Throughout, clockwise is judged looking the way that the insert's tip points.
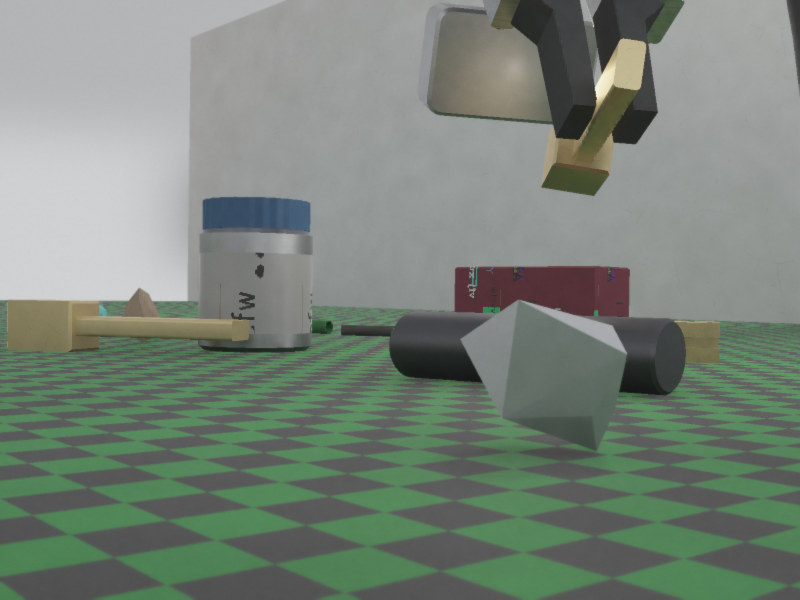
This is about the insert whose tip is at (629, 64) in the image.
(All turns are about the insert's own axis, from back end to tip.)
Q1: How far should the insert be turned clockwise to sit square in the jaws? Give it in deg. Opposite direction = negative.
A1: 9
